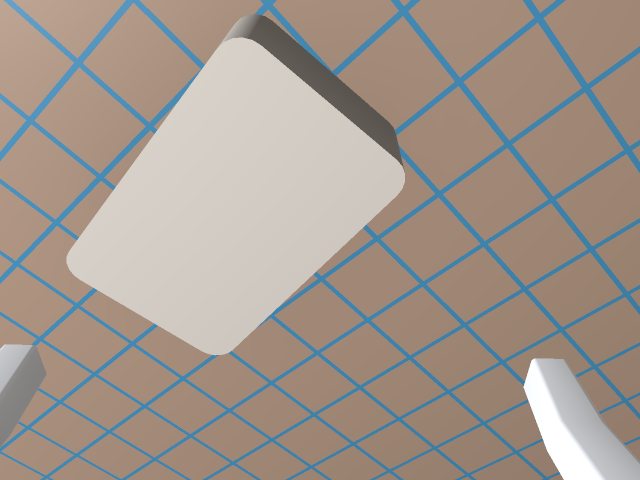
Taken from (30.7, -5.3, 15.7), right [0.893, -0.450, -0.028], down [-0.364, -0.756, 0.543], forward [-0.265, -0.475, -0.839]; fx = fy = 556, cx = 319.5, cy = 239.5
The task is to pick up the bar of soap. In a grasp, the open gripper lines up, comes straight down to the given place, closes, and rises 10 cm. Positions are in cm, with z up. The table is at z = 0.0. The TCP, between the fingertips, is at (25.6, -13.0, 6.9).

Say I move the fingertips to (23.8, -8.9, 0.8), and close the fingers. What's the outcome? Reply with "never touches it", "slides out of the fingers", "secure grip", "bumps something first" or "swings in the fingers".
bumps something first

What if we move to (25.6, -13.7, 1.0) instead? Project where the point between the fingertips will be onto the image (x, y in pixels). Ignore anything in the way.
(308, 246)

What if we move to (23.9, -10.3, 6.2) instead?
(156, 293)

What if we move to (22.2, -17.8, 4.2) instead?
(268, 435)

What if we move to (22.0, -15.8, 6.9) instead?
(214, 476)
